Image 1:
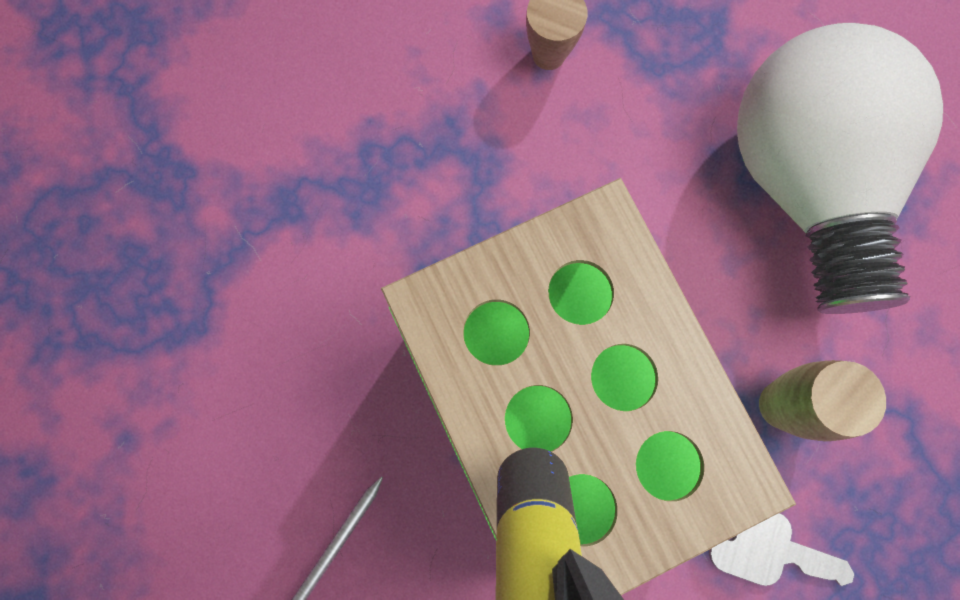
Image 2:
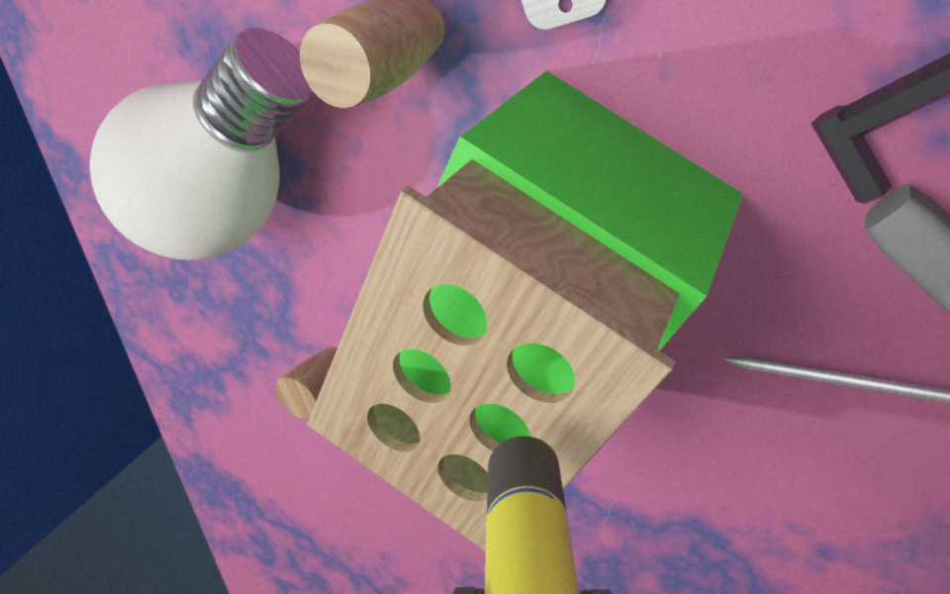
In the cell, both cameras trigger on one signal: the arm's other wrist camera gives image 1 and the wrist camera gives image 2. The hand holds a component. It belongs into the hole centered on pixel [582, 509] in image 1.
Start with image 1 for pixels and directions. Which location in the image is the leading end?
(532, 478)
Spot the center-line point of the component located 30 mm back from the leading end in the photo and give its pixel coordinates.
(540, 578)
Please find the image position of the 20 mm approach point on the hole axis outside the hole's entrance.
(598, 520)
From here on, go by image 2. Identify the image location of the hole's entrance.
(540, 373)
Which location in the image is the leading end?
(523, 466)
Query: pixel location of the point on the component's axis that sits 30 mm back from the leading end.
(529, 564)
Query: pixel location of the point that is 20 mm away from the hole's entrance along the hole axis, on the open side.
(501, 436)
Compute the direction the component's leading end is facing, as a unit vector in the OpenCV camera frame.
[0.02, -0.30, 0.95]
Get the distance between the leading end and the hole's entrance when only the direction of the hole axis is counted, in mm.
13 mm
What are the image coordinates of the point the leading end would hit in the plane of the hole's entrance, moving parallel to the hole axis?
(546, 425)
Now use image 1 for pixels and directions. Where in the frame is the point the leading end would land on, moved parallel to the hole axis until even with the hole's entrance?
(528, 475)
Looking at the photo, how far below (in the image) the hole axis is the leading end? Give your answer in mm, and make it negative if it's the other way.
-7
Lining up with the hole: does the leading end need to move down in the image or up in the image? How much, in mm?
down, 7 mm
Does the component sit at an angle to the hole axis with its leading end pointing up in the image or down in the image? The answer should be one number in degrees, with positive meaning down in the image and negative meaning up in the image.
-28
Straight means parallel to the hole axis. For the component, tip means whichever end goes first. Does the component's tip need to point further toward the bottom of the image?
Yes
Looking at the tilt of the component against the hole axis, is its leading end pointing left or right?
right
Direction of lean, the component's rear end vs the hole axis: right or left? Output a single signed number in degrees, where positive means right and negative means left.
-2
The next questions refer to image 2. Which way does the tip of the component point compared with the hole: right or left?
Left
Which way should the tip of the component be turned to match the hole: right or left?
Right
